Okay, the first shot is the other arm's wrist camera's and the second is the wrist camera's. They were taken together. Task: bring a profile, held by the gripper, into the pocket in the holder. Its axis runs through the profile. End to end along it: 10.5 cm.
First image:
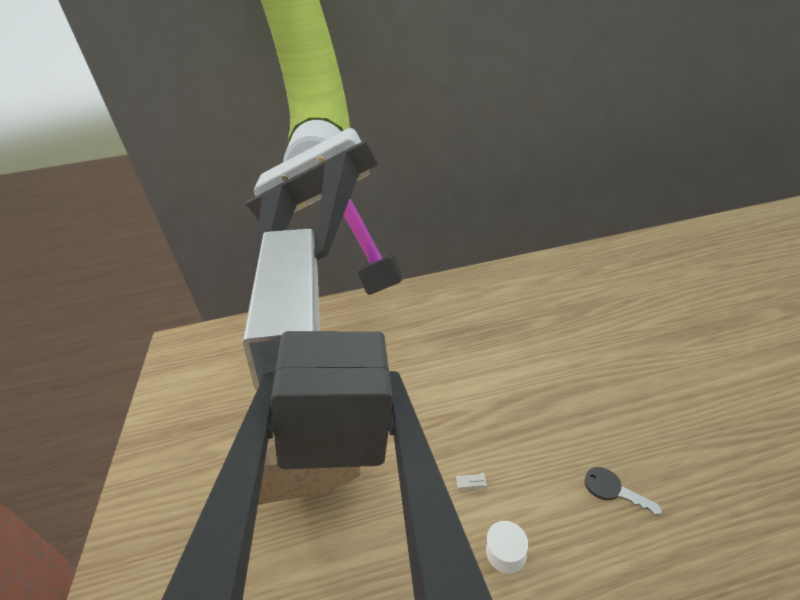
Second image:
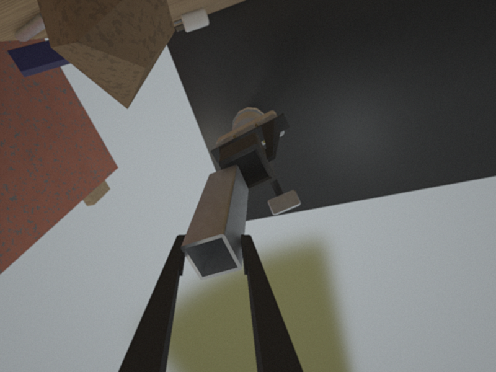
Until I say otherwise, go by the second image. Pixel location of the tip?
x=228, y=182

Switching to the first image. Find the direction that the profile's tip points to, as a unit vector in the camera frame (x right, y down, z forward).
[0.16, 0.55, -0.82]

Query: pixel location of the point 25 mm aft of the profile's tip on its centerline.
x=286, y=328

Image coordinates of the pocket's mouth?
x=333, y=368

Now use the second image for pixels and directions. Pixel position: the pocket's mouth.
x=247, y=171

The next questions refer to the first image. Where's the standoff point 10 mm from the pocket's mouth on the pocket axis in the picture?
x=333, y=353

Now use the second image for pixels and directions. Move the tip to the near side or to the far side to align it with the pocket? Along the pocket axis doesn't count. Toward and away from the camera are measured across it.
Near side

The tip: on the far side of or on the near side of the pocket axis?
Far side

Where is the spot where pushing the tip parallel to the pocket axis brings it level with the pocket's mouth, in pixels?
x=228, y=181

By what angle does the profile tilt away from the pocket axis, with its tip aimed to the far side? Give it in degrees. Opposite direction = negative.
1

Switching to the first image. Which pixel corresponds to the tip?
x=284, y=362

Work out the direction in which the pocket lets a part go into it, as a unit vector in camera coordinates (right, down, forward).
[0.10, 0.58, -0.81]

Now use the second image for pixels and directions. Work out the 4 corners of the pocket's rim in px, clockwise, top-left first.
x=225, y=165, x=255, y=150, x=269, y=177, x=241, y=190

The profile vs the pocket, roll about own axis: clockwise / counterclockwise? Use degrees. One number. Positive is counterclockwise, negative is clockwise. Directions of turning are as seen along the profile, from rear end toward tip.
-5

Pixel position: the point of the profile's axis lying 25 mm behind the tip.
x=225, y=195

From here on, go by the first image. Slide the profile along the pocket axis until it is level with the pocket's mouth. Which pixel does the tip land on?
x=283, y=367

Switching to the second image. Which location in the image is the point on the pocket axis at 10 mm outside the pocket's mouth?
x=248, y=175

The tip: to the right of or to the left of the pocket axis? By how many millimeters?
18 mm left

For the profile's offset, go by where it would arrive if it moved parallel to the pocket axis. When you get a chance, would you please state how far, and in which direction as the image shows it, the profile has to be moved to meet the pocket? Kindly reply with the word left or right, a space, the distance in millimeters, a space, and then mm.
right 18 mm

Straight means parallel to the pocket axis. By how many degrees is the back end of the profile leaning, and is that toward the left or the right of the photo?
4°, toward the left.

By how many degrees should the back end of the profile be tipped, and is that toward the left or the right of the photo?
4°, toward the right.

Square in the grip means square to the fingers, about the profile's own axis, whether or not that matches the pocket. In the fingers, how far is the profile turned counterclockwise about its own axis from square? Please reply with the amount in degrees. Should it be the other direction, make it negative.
26
